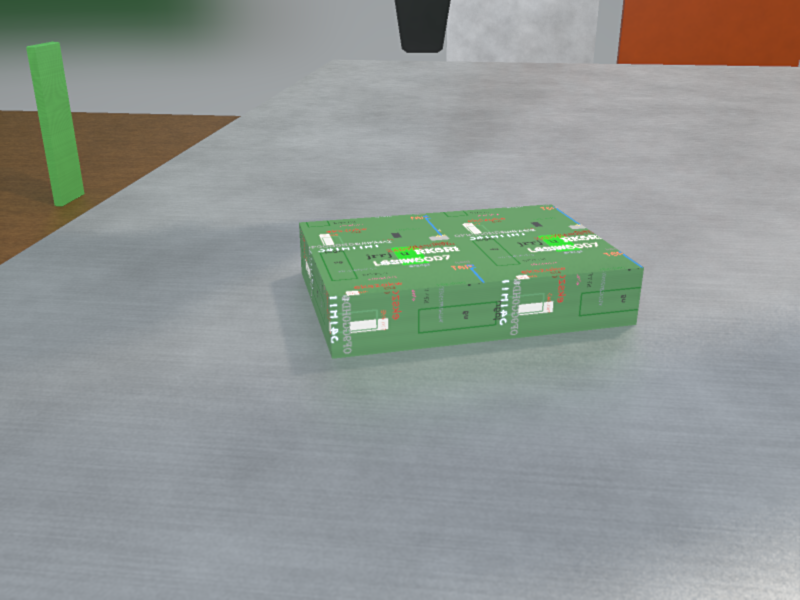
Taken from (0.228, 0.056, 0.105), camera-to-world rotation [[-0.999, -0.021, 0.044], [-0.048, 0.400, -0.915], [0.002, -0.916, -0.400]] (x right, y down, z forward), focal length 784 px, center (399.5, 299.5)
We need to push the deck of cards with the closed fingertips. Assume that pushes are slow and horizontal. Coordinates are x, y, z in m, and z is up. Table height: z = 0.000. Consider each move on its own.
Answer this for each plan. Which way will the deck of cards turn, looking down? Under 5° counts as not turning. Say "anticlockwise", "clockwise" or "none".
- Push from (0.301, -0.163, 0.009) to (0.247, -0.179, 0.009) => none
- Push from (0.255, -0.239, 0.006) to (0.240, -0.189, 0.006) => anticlockwise
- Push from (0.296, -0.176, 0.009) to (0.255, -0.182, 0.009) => none
